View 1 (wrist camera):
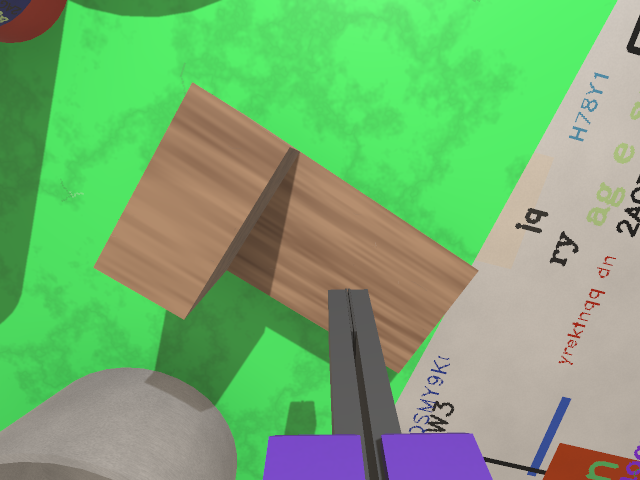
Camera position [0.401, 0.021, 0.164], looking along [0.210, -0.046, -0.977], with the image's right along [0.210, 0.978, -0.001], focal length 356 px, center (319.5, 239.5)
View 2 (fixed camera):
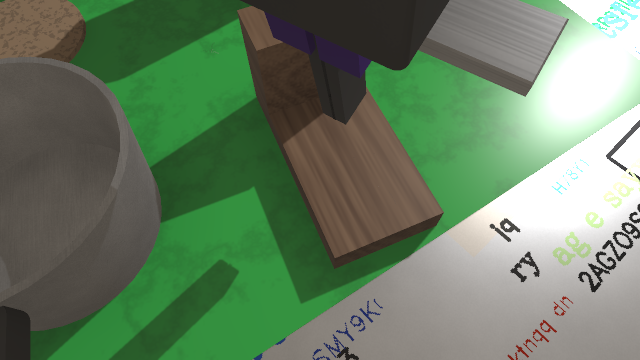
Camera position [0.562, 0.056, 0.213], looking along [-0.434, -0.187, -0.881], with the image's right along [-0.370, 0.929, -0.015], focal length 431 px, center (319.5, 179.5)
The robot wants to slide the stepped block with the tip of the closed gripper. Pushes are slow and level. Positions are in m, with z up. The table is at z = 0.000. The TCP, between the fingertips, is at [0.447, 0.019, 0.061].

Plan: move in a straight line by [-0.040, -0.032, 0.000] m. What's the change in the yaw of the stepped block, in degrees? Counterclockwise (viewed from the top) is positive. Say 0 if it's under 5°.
0

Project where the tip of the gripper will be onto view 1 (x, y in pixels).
[212, 208]

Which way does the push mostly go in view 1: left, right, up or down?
left

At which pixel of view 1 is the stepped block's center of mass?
[286, 231]
